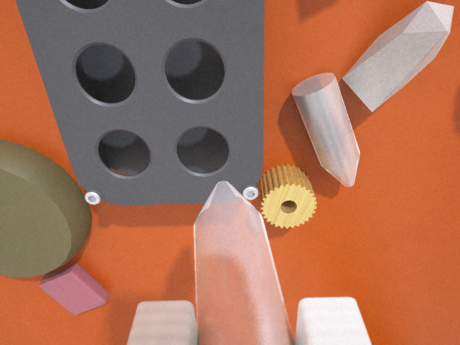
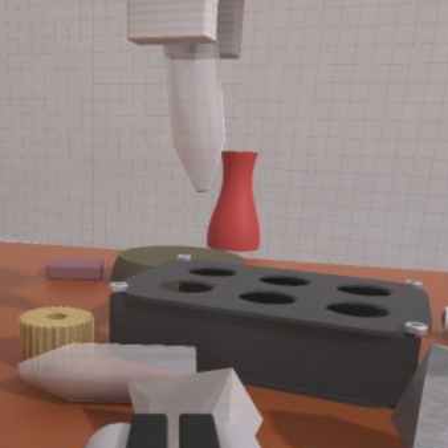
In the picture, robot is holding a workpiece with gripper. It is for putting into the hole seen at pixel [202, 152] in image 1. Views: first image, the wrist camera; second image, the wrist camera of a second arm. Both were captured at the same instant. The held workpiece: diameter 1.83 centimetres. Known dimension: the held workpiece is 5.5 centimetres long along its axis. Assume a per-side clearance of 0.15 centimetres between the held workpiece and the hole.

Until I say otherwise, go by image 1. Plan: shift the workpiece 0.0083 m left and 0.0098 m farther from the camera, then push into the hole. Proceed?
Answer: Not yet. Swing the workpiece's back end 8 degrees left and 5 degrees closer to the camera, pivoting on its leading end. Then make that move, and guide it straight in.
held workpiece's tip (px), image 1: (223,186)
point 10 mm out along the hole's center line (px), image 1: (200,165)
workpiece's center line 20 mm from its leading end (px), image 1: (230,237)
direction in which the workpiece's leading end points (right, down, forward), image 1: [-0.11, -0.61, 0.78]
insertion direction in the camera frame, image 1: [0.01, -0.53, 0.85]
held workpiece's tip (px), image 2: (202,191)
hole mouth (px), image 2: (186,285)
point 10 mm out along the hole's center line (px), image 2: (187,260)
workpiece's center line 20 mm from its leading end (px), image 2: (197,131)
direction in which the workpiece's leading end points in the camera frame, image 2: [0.11, 0.93, 0.35]
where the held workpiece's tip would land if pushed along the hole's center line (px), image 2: (197,293)
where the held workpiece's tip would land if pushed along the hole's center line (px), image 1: (225,133)

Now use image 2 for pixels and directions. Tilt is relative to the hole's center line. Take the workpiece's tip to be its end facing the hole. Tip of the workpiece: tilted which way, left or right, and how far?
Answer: 8° to the right
